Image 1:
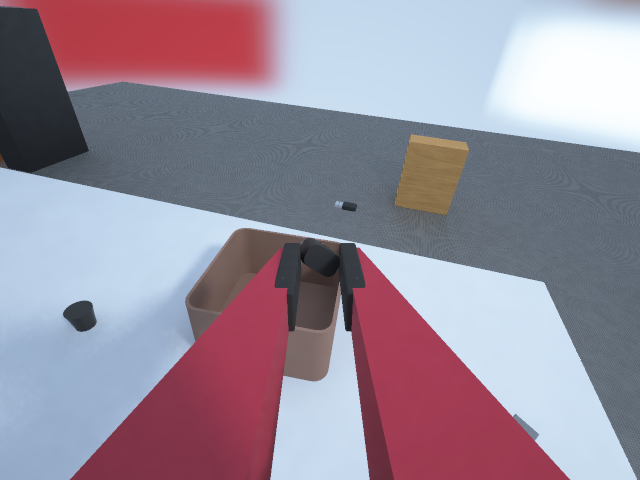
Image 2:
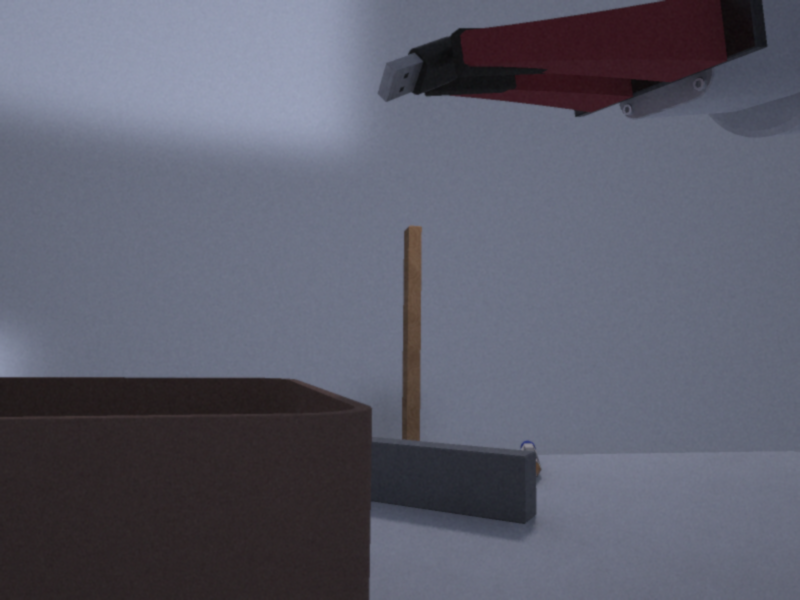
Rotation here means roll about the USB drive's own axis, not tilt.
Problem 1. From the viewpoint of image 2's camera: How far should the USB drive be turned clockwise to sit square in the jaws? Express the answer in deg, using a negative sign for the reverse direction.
31
